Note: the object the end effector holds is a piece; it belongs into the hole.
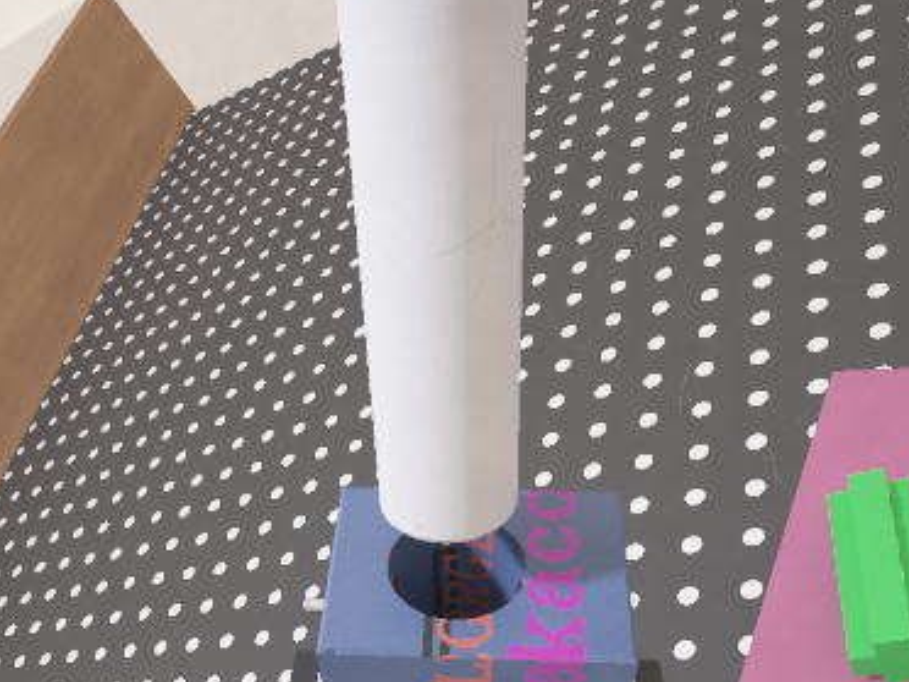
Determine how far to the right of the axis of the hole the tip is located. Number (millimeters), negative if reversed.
-1
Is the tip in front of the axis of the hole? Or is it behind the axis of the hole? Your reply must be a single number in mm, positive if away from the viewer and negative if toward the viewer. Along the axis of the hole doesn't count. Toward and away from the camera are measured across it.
1
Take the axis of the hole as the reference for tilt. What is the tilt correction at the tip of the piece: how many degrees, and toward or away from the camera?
10° away from the camera
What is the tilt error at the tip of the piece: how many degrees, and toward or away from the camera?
10° toward the camera
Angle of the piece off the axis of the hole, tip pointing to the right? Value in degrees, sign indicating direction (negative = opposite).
1
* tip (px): (448, 506)
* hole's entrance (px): (456, 564)
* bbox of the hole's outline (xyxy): [387, 514, 526, 619]
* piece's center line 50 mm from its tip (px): (432, 12)
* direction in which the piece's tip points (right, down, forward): [0.05, 0.77, 0.64]
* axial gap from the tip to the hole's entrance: 9 mm
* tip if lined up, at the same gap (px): (456, 514)
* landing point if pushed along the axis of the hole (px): (449, 556)
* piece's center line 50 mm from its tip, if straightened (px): (444, 45)
